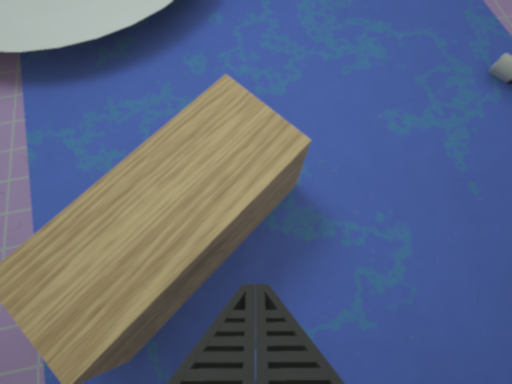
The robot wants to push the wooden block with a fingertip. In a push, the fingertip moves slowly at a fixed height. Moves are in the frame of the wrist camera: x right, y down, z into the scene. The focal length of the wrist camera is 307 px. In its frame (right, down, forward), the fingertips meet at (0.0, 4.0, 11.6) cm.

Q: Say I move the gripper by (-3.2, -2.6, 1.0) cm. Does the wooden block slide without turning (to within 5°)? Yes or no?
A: Yes

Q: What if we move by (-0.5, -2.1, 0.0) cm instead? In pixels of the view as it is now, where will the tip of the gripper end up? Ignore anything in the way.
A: (242, 242)
